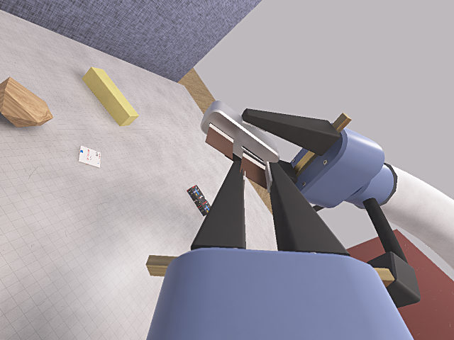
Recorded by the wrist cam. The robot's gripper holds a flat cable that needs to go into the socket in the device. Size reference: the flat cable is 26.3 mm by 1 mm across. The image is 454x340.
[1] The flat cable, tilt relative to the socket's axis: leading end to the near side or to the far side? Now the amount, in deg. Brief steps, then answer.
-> Leading end at (255, 158)
30 mm back along its center line: (253, 177)
If it were straight, that would be at (257, 179)
The difference has a component of 2.5 px to the near side
At about 0.93 px/mm, that's 2.5 / 0.93 = 2.7 mm
Its back end leans asin(2.7 / 30) = 5° that way, so its leading end points to the far side
So: Far side, 5°
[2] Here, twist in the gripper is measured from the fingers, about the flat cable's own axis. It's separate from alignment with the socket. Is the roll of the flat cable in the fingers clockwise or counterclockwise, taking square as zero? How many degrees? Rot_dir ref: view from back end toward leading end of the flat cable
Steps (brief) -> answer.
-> Across its leading end, its midline runs from (243, 150) to (266, 165)
Square in the fingers, that would run from (241, 156) to (269, 159)
So it's rolled about 31° clockwise
So: Clockwise, 31°
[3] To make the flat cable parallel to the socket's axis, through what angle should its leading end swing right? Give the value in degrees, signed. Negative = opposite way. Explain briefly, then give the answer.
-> Leading end at (255, 158)
30 mm back along its center line: (253, 177)
If it were straight, that would be at (257, 179)
The difference has a component of 3.5 px left
At about 1.25 px/mm, that's 3.5 / 1.25 = 2.8 mm
Its back end leans asin(2.8 / 30) = 5° that way, so its leading end points right
So: -5
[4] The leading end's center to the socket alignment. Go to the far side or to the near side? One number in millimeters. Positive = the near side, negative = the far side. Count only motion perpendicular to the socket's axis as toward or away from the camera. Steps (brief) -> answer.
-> Leading end at (255, 158), socket at (253, 153)
Gap along the axis ≈ 9.7 mm
Pushed straight in, it lands at (254, 152)
Its miss has a component of 1.3 px to the near side
Scale that way ≈ 0.86 px/mm
Offset = 1.3 / 0.86 = 1.5 mm
So: -1.5
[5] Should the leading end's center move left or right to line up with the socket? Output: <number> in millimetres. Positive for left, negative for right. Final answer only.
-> +1.6
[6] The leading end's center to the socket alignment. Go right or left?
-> Left
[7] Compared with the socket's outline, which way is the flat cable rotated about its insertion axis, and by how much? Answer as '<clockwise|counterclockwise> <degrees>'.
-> counterclockwise 6
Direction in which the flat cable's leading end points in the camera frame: [0.15, -0.55, 0.82]
